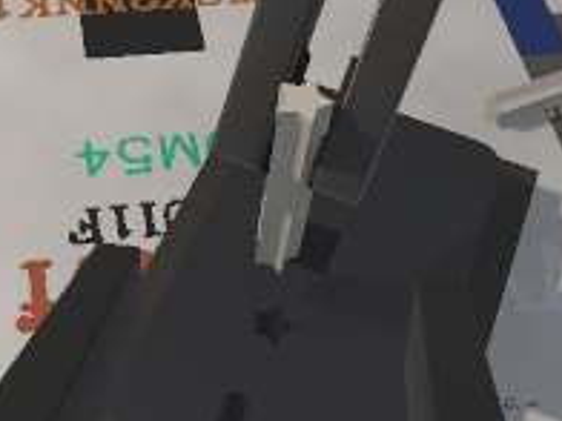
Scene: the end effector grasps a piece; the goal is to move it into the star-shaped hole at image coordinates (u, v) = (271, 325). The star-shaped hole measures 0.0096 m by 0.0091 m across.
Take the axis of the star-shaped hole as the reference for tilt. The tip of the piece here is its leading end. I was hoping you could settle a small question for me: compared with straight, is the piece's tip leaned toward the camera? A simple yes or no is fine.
No
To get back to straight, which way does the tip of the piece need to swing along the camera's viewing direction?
Toward the camera
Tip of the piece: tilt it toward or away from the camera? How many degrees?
Toward, 5.3°
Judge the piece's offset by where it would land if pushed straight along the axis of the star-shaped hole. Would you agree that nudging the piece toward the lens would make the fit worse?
No
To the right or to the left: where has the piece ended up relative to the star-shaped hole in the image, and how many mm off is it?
To the left, 2 mm
